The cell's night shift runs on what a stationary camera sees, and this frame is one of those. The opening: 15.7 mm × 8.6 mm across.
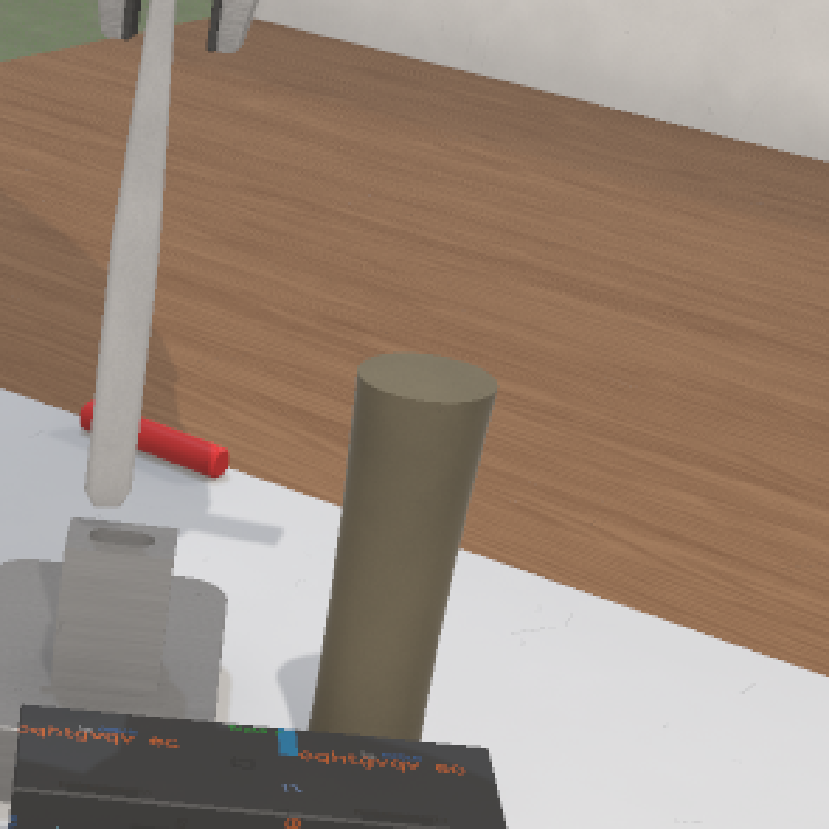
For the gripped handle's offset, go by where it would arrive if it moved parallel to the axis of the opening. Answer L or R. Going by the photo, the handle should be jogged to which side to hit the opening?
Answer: R
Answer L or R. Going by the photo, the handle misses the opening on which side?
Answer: L
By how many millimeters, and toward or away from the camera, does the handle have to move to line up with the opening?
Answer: 4 mm toward the camera.
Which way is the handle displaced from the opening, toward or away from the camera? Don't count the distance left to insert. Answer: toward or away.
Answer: away
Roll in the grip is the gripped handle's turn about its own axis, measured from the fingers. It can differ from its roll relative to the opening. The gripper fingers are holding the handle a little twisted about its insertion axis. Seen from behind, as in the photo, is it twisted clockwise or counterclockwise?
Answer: Counterclockwise
